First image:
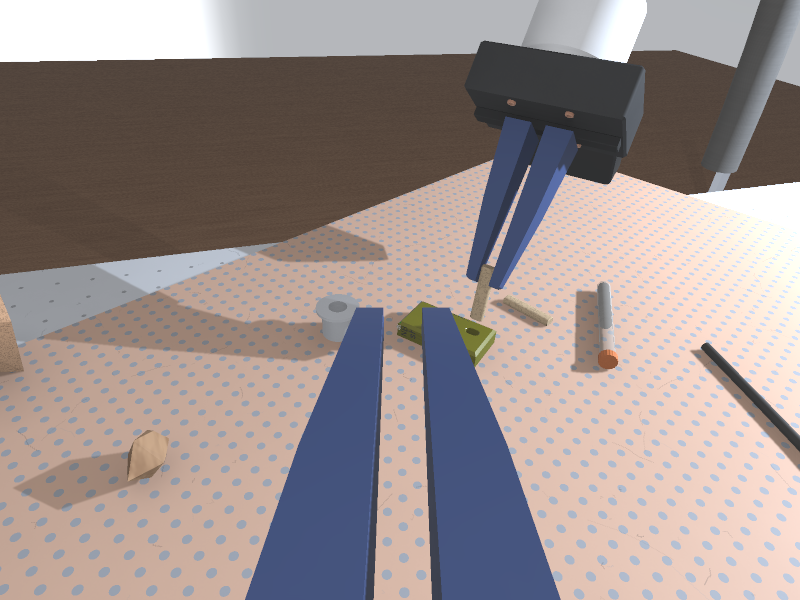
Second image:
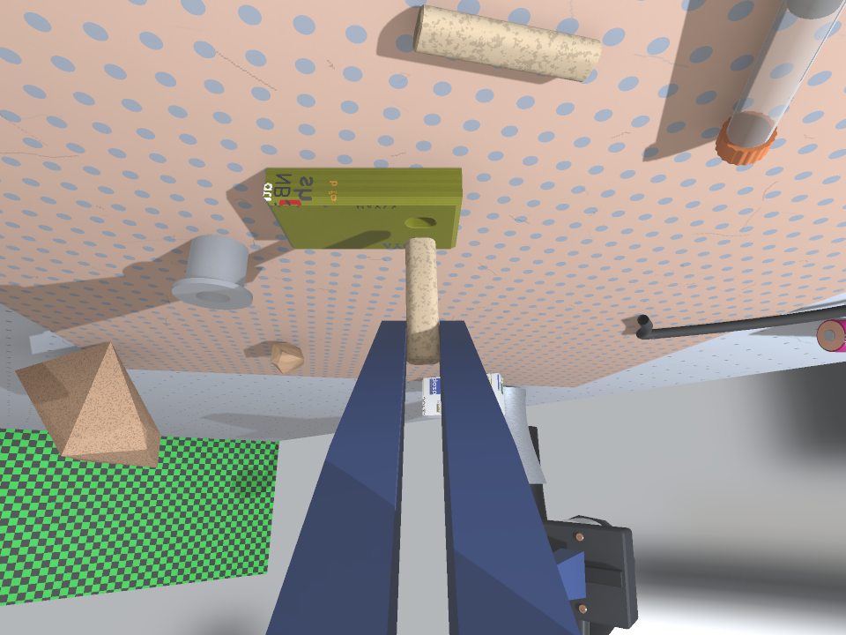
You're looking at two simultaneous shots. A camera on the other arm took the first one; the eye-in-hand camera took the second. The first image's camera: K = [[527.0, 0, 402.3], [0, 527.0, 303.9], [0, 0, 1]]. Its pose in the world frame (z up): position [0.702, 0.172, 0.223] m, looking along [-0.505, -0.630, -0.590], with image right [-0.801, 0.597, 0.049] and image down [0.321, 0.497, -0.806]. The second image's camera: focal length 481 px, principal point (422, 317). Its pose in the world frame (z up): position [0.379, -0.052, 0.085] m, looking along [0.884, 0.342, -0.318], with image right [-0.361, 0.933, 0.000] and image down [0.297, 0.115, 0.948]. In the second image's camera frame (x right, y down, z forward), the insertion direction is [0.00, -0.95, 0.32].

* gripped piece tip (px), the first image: (476, 318)
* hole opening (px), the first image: (472, 331)
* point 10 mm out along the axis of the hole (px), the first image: (474, 319)
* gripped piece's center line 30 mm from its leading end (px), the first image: (486, 277)
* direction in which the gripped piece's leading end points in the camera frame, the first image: [-0.13, 0.85, 0.51]
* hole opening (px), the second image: (420, 223)
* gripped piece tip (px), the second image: (420, 242)
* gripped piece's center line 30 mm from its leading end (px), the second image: (422, 336)
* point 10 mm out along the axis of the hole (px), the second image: (420, 252)
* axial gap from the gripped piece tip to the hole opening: 8.3 mm
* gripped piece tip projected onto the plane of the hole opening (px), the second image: (420, 216)
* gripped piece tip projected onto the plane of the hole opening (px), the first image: (474, 328)

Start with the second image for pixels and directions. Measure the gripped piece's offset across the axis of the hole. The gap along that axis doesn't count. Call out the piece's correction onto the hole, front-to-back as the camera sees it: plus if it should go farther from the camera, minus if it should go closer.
+3.6 mm

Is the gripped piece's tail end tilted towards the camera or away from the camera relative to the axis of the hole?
towards

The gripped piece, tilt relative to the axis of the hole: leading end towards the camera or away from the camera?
away

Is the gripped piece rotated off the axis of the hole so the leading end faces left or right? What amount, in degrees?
left, 1 degree

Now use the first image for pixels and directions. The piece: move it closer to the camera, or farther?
Closer

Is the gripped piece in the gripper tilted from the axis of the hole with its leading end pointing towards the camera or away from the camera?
towards

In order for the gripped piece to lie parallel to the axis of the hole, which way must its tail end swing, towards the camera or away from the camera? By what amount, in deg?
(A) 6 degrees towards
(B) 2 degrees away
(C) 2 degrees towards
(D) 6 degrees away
A
